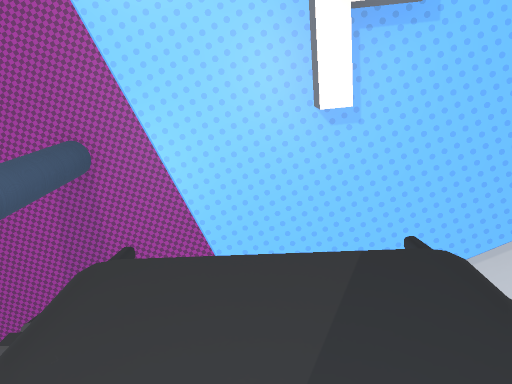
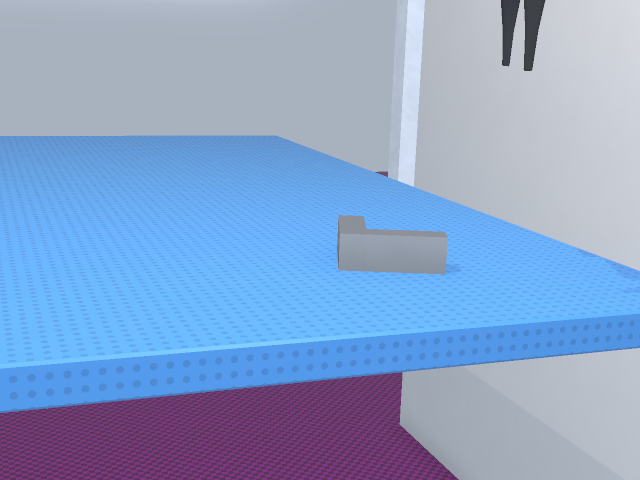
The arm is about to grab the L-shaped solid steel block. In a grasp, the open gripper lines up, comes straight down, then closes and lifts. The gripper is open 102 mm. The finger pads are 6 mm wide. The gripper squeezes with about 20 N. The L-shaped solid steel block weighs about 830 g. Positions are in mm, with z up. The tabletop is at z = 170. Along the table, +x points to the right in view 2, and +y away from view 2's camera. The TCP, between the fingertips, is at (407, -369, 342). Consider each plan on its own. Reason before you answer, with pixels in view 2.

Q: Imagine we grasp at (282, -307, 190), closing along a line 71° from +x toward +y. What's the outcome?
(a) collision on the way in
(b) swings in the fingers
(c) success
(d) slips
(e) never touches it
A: Open fingertips: (319, 254) and (355, 230)
Their height above the table: 20 mm
Way in: a finger hits the L-shaped solid steel block at (357, 218).
Answer: a

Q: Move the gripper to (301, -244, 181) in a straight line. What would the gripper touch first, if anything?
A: Path of the gripper's tip: (516, 68) to (357, 237)
Height above the table: 172 mm to 11 mm
After 202 mm, a finger hits the L-shaped solid steel block at (372, 231).
Answer: The L-shaped solid steel block

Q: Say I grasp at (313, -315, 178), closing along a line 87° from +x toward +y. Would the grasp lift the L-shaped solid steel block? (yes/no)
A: Open fingertips: (375, 274) and (374, 246)
Their height above the table: 8 mm
Way in: clear.
The fingers overlap it by 24 mm from their tips.
Width at the pads: 22 mm
Once gripped, the pads press on it head-on.
Weight: about 830 g
Center of mass: (375, 246), 16 mm horizontally from the middle of where it's gripped
The pads can hold that.
Answer: yes
